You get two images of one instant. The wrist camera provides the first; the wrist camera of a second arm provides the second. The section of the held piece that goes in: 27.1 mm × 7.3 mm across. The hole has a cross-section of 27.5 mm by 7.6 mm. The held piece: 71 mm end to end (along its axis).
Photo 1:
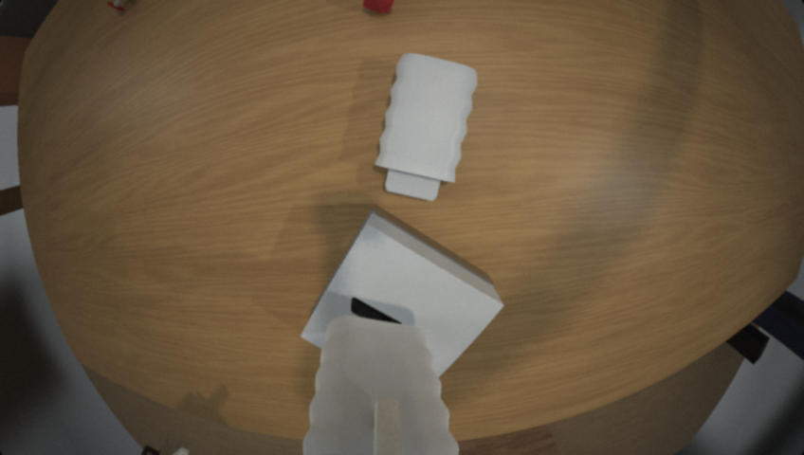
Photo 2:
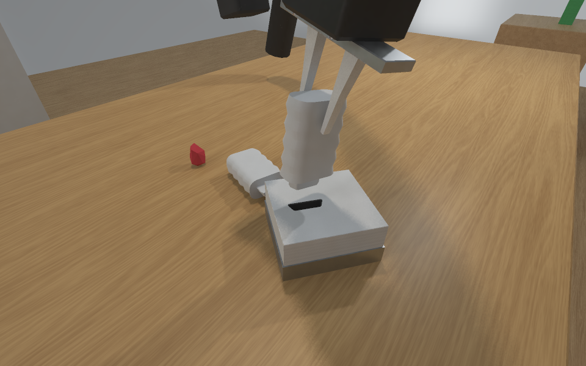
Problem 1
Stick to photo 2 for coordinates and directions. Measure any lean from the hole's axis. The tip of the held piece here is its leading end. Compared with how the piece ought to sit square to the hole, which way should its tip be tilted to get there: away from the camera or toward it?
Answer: Away from the camera

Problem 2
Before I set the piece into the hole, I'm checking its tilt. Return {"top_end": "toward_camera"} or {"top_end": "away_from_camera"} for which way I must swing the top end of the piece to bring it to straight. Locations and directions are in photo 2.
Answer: {"top_end": "toward_camera"}

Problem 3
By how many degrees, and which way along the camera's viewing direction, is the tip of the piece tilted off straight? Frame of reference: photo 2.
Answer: 4.1° toward the camera

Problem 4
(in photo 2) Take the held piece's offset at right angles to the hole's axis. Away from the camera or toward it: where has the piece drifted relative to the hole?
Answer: Away from it

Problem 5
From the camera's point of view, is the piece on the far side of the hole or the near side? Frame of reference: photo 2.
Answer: The far side

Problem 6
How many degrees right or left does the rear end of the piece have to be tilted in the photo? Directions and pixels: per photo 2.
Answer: 4.9° left.

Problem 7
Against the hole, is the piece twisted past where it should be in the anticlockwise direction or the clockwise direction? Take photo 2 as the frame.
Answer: anticlockwise

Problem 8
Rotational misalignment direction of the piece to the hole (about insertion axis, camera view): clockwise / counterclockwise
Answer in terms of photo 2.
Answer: counterclockwise

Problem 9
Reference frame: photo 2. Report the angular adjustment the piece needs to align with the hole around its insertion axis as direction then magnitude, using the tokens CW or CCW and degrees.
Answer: CW 18.0

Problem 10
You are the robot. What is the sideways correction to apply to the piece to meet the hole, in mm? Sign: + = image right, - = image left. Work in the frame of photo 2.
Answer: +2 mm

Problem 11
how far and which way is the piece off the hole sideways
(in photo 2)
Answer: 2 mm left
